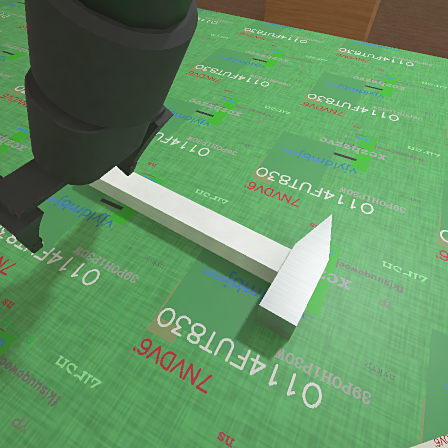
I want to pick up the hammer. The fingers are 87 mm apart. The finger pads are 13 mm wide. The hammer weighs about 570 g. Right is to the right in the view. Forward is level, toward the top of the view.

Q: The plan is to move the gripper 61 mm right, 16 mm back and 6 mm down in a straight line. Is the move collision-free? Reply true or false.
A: true
